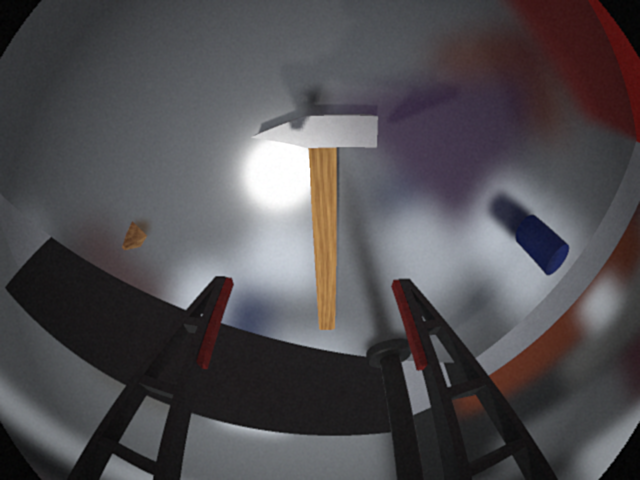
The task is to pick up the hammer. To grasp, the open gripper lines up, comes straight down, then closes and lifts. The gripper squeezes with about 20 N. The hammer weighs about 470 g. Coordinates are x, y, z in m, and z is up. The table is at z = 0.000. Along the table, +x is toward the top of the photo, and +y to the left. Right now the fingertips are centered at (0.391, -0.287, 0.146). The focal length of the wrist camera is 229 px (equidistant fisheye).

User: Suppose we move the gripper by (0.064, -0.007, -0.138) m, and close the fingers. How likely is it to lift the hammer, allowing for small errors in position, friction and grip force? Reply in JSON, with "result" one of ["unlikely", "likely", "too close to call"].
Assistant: {"result": "unlikely"}

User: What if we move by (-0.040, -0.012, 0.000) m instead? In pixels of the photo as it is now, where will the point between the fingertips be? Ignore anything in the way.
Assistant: (337, 338)

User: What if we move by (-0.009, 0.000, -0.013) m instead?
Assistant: (313, 276)

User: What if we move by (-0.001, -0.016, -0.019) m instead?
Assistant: (348, 253)

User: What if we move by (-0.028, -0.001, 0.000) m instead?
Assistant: (316, 325)

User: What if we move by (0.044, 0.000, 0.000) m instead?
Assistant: (309, 166)

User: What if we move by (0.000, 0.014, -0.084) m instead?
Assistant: (293, 194)

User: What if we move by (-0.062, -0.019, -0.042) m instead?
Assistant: (341, 302)

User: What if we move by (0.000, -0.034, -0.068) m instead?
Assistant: (367, 204)
